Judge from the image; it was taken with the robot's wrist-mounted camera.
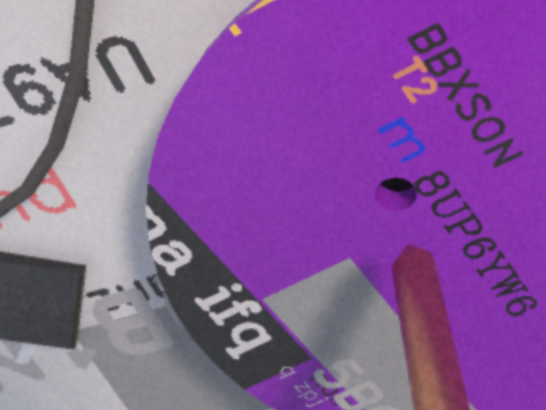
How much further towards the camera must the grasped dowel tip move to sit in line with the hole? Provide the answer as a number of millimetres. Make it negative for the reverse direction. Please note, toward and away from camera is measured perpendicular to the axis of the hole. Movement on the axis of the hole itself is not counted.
1.4

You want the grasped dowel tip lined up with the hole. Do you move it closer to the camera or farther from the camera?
closer

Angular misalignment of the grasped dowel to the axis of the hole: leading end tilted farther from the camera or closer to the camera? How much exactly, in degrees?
farther, 3°

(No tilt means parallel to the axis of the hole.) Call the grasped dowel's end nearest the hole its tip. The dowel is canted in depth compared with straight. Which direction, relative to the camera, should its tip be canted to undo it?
Toward the camera

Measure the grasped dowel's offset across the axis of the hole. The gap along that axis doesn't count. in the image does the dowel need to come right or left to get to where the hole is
left

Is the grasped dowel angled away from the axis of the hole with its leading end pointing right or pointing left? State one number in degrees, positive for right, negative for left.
-11

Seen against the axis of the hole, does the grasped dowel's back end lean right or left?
right
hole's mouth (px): [396, 194]
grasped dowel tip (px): [409, 247]
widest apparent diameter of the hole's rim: 42 px
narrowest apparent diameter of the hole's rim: 33 px
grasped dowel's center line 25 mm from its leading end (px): [435, 379]
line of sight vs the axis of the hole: 41°
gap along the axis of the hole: 11.1 mm
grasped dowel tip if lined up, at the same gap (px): [390, 240]
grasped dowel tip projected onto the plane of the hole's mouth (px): [413, 201]
